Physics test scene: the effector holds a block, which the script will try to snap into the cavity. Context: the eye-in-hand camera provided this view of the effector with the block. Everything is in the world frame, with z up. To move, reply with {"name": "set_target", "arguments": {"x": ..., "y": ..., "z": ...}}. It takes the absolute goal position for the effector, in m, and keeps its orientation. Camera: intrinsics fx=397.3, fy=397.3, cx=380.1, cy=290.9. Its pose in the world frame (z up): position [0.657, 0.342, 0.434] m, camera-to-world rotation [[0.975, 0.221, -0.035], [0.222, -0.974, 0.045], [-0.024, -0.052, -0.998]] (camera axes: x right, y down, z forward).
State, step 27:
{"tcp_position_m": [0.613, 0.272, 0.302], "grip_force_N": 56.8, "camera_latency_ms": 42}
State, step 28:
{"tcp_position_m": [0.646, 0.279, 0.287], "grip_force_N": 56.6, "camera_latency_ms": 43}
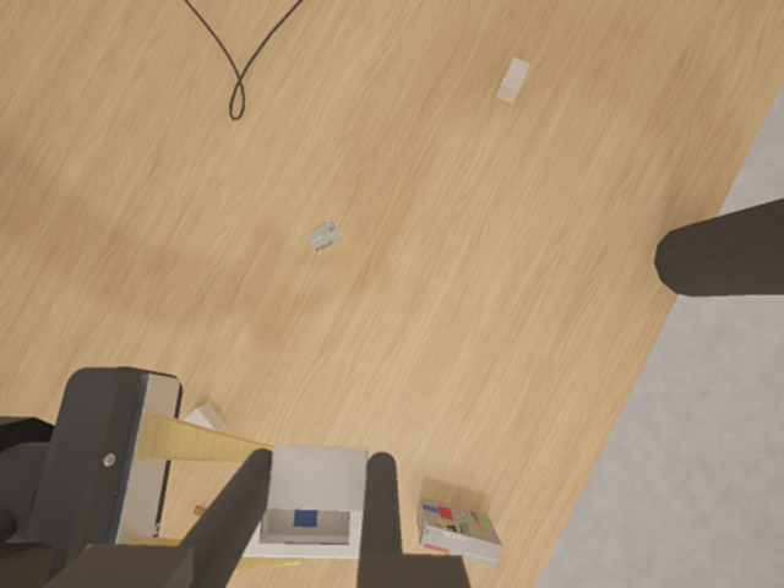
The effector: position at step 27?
[0.613, 0.272, 0.302]
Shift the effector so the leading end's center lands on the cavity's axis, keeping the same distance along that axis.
{"name": "set_target", "arguments": {"x": 0.641, "y": 0.263, "z": 0.292}}
